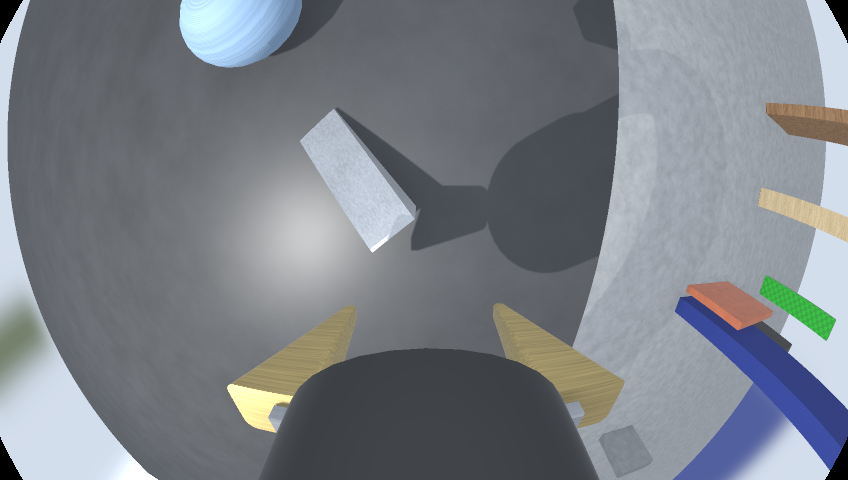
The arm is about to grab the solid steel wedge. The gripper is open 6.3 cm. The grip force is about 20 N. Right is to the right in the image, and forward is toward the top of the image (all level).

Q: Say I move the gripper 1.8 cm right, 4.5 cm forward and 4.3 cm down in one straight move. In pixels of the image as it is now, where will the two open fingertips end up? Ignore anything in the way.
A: (399, 197) and (513, 197)

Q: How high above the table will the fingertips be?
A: 1.0 cm

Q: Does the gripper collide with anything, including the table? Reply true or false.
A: true
